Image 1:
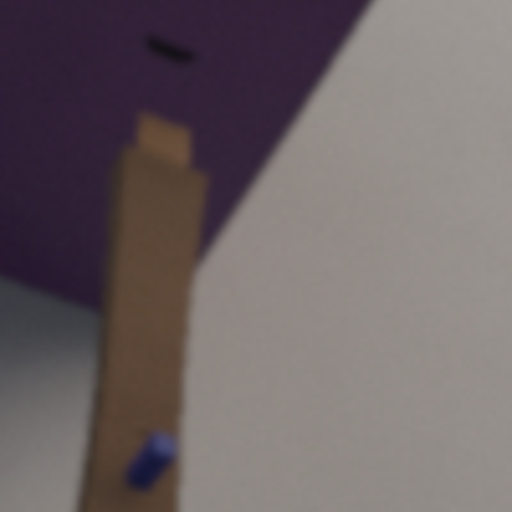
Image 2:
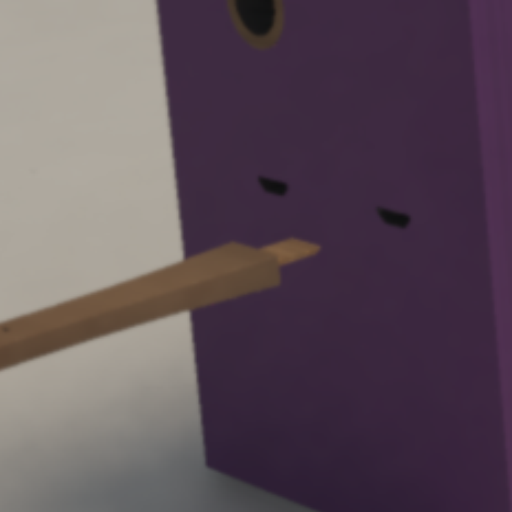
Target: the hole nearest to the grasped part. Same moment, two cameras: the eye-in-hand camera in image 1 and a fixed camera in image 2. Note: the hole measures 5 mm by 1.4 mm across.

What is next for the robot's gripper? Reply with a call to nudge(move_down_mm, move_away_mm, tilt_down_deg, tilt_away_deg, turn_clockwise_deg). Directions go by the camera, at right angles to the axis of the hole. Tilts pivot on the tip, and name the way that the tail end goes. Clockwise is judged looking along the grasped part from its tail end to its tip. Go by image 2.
nudge(0.0, 0.1, 0, 0, 0)
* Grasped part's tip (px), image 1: (163, 125)
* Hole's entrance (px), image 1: (169, 51)
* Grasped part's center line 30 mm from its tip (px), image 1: (137, 409)
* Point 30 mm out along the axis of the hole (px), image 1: (146, 292)
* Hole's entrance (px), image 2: (393, 218)
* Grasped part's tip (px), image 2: (306, 246)
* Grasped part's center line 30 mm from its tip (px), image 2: (34, 334)
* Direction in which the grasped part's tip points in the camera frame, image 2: [0.75, -0.20, 0.63]
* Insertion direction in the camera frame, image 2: [0.75, -0.20, 0.63]
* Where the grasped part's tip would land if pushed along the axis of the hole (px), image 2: (394, 218)
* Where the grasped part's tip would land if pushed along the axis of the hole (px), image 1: (170, 51)
